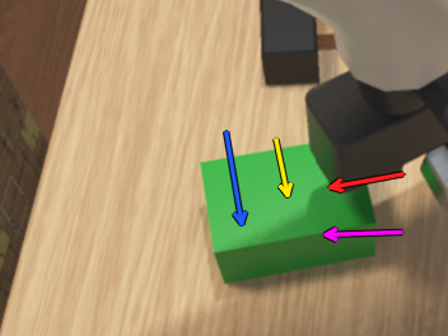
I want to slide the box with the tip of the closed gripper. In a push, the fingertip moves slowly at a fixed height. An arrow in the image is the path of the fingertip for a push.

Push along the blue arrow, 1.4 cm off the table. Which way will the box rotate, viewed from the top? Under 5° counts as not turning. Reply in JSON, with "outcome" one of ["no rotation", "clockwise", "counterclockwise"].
{"outcome": "counterclockwise"}

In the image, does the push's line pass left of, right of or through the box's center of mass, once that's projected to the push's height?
Left of it

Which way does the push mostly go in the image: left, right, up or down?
down

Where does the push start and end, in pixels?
From (226, 132) to (241, 223)
